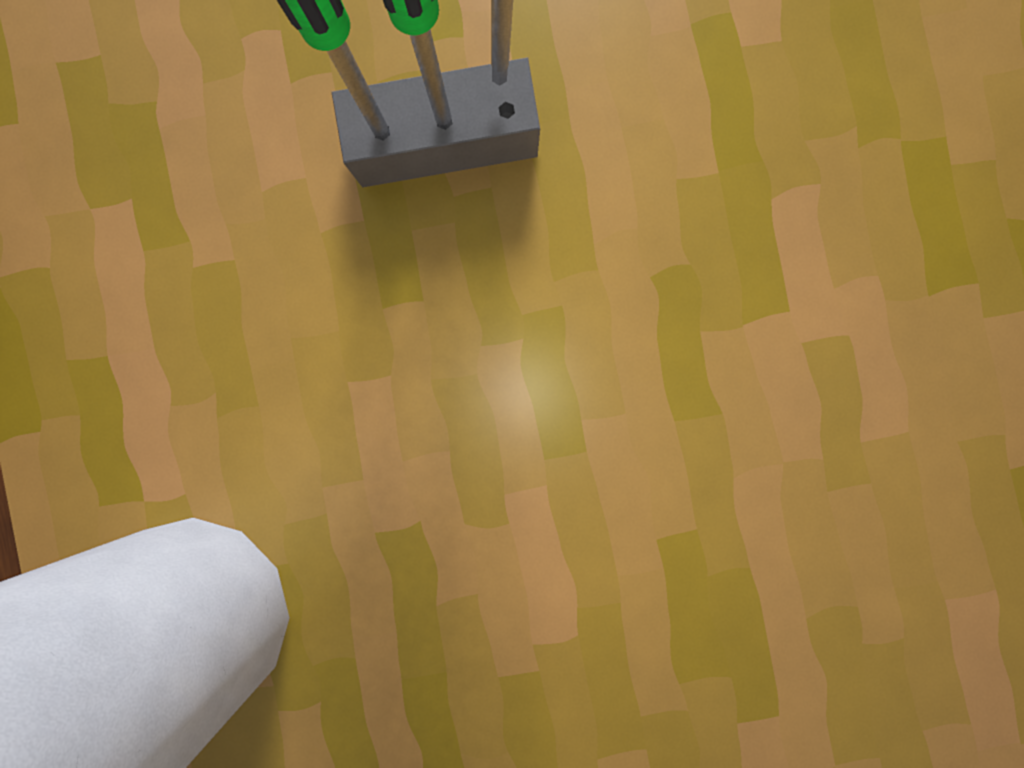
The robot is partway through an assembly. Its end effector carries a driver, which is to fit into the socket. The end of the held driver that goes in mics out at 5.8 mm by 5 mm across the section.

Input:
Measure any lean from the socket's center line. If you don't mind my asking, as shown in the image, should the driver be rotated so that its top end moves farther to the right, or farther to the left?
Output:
Its top end should move 3° farther to the left.
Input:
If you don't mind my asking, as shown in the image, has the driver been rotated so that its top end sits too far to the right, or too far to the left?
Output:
Its top end sits 3° too far to the right.
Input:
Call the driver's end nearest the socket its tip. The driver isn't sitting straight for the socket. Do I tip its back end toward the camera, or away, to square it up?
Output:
Away
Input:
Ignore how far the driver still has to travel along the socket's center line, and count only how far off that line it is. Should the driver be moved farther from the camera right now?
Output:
No
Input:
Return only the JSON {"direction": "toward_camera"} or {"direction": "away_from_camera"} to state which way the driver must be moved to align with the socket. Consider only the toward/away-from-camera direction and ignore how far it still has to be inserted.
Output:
{"direction": "toward_camera"}
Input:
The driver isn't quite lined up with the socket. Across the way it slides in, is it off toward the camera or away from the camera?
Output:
away
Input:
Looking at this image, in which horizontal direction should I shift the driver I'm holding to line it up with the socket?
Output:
To the right.
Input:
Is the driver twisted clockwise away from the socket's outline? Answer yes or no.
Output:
Yes
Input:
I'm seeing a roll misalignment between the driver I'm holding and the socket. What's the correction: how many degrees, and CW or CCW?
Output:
10° CCW
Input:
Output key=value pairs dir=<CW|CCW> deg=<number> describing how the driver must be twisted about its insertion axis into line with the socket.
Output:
dir=CCW deg=10
